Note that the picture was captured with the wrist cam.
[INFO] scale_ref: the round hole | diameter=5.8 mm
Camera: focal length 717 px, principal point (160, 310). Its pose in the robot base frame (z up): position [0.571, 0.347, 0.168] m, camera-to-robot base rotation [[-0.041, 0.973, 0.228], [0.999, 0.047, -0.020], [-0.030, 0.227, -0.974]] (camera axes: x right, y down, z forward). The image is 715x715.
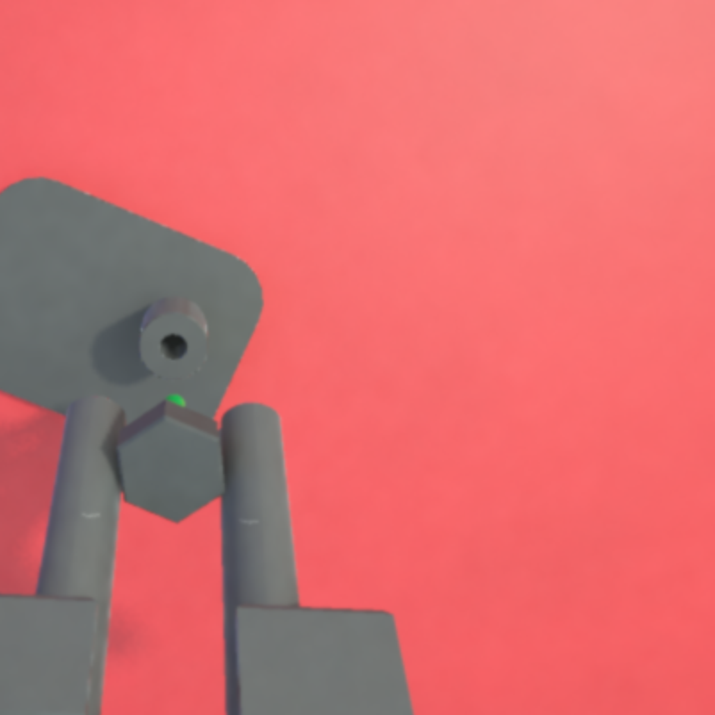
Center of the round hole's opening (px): (173, 347)
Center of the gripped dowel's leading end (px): (174, 404)
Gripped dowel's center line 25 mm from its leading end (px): (171, 462)
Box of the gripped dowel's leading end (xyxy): [163, 394, 184, 414]
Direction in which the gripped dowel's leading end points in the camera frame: [0.04, -0.24, 0.97]
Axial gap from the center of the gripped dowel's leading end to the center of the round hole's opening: 17.7 mm
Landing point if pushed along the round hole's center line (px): (175, 375)
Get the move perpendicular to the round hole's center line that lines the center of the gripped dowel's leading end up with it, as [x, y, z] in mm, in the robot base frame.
[-6.4, -0.6, 0.0]
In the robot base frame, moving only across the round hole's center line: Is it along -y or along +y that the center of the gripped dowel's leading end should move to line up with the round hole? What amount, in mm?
-y, 0.6 mm
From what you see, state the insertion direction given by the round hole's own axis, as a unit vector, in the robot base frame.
[0.00, 0.00, -1.00]
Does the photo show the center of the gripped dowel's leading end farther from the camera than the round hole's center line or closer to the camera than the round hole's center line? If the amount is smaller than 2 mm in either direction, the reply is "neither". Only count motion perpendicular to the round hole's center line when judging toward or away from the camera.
Farther
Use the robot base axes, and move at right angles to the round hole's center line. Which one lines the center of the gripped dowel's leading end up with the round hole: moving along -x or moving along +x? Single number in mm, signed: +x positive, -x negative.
-6.4
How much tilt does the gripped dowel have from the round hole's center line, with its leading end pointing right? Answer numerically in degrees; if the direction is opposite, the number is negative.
0.3
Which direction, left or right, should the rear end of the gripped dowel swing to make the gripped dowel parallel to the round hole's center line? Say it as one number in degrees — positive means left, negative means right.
-0.3
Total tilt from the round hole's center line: 0.7 degrees
